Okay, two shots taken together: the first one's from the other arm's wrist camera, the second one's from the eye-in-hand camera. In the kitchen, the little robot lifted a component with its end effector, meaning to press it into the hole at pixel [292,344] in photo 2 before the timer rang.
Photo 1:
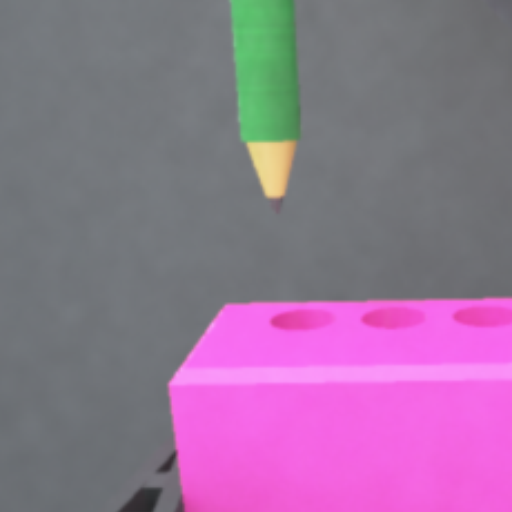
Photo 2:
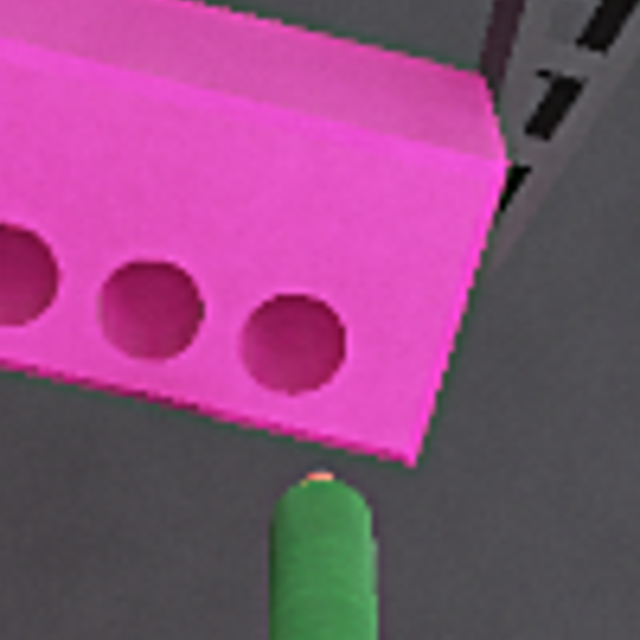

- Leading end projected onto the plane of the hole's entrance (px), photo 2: (316, 407)
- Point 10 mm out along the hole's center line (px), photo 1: (297, 245)
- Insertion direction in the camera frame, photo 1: [0.03, 0.94, 0.33]
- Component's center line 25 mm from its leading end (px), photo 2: (322, 621)
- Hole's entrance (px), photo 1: (302, 319)
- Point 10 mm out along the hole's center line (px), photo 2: (294, 392)

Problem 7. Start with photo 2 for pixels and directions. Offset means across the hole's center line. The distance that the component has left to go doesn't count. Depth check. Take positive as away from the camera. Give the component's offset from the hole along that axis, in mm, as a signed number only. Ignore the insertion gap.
+5.6

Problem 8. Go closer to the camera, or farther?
Closer.
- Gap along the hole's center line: 13.1 mm
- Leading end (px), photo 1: (276, 213)

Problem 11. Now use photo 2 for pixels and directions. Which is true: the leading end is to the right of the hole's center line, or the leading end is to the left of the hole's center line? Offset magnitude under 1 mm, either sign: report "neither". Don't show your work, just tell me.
Right

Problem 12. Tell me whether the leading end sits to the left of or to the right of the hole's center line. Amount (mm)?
Right, 1.7 mm
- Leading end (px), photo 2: (319, 473)

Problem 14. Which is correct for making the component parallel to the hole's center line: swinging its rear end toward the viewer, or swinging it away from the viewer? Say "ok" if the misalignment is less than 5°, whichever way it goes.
ok
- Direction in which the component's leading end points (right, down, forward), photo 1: [0.02, 0.95, 0.32]
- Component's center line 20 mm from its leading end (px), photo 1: (266, 54)
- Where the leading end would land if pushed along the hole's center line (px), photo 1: (283, 308)

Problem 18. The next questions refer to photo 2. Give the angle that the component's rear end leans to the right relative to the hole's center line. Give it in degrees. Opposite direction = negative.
-1

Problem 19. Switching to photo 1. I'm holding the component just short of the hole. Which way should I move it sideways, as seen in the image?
Right.
